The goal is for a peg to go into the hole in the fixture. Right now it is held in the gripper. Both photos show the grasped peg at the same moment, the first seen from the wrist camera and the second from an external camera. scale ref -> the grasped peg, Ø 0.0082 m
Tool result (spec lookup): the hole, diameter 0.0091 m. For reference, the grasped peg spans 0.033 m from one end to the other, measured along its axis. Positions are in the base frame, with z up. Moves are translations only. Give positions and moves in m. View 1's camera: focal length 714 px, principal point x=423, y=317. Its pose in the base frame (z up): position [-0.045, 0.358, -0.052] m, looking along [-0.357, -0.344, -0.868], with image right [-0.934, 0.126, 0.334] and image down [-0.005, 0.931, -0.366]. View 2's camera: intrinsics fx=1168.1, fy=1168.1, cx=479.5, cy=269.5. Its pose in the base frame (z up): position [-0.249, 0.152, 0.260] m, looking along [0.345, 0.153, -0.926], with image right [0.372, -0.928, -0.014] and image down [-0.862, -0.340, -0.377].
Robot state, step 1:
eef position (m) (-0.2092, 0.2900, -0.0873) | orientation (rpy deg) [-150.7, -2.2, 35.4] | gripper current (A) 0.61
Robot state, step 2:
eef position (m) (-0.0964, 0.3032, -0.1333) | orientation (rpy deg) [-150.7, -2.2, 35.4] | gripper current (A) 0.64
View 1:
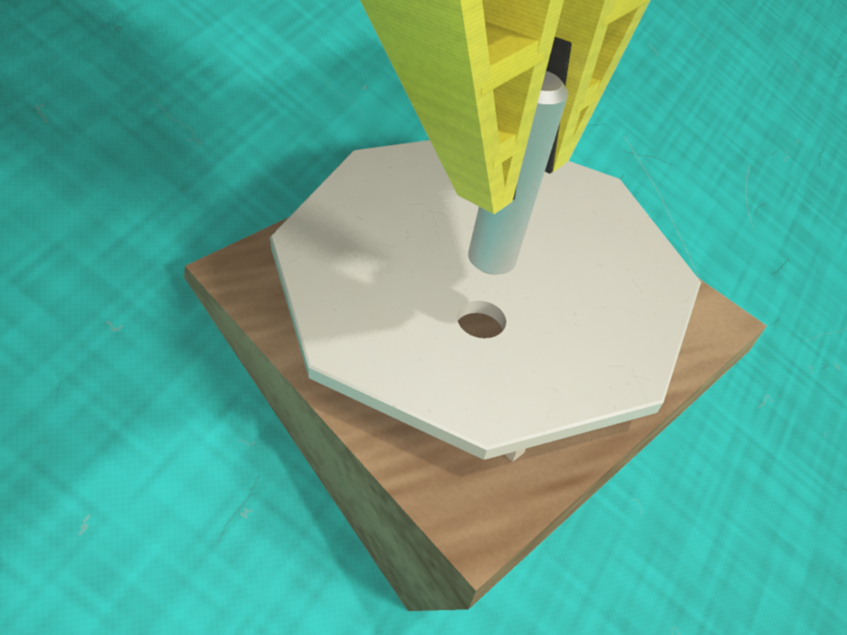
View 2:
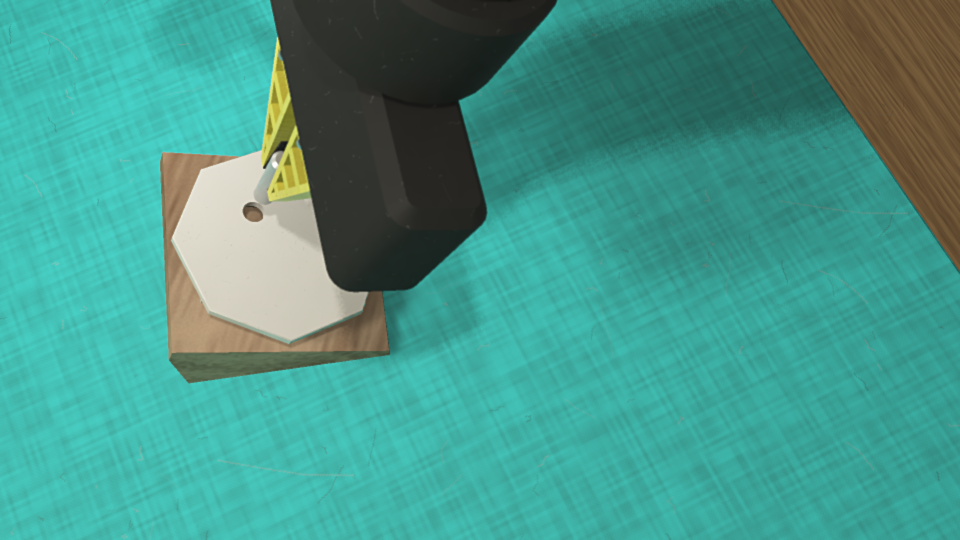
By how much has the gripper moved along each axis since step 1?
(0.1128, 0.0132, -0.0460)

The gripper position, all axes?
(-0.0964, 0.3032, -0.1333)

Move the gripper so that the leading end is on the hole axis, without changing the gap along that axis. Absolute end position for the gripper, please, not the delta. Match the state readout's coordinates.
(-0.0968, 0.3038, -0.1330)
